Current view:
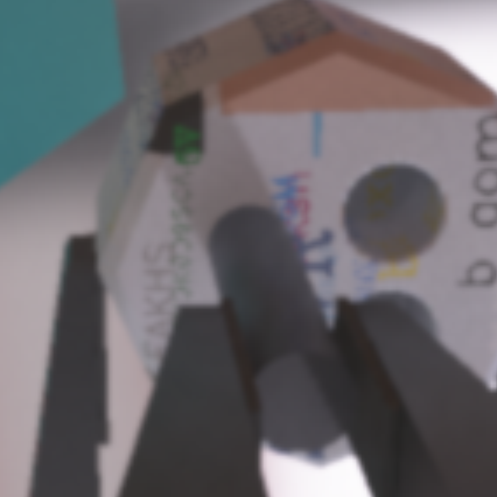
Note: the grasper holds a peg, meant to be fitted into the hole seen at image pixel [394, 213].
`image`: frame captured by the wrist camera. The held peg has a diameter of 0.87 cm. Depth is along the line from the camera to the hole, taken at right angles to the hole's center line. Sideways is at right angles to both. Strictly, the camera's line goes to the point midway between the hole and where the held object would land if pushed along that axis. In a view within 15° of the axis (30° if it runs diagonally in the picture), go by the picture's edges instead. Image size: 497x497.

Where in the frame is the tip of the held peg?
(249, 245)
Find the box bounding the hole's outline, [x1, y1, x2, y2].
[343, 163, 445, 261]
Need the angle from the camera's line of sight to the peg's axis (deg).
19°
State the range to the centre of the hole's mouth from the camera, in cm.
15.4 cm
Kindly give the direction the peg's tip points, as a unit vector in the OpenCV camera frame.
[-0.01, -0.37, 0.93]
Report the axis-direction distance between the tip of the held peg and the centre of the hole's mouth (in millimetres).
0.1 mm
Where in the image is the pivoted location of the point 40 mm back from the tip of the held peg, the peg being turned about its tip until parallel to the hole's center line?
(302, 402)
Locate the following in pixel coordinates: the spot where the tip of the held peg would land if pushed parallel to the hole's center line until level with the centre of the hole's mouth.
(249, 244)
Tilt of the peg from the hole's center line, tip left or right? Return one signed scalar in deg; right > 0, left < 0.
0
